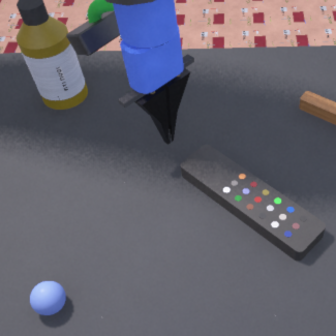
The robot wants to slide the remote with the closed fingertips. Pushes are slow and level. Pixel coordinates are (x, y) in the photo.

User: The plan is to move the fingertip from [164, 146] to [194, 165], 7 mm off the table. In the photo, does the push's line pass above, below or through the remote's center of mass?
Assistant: Through it

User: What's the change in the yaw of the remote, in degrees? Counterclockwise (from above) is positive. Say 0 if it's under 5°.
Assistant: 0
